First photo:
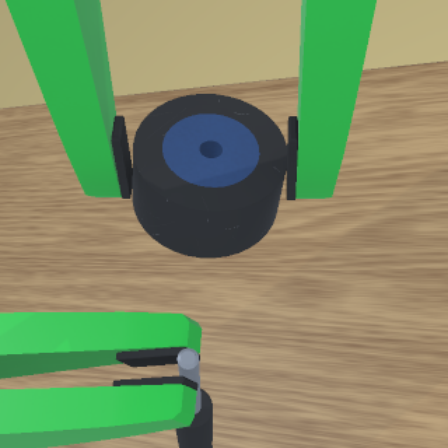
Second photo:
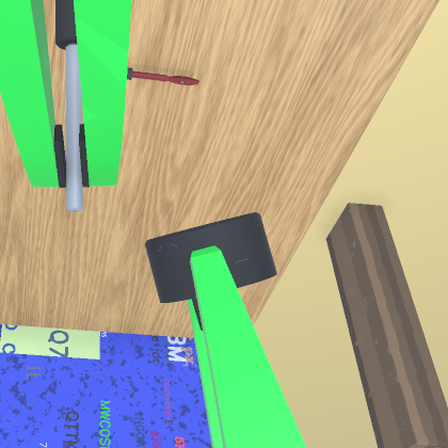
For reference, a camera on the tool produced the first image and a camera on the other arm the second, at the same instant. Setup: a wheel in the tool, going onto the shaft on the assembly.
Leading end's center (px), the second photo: (200, 226)
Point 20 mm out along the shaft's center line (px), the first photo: (185, 328)
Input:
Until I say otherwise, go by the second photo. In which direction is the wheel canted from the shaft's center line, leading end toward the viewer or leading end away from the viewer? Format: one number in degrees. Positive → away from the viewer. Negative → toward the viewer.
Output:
-3.6
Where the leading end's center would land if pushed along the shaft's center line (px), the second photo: (200, 209)
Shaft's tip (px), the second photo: (74, 210)
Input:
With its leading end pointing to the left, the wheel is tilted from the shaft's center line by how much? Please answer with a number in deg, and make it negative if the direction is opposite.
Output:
13.5
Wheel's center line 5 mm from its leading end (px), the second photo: (206, 245)
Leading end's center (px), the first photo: (205, 200)
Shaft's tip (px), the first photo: (188, 357)
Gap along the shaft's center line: 4 mm
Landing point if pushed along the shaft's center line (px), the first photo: (205, 208)
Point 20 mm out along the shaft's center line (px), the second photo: (75, 289)
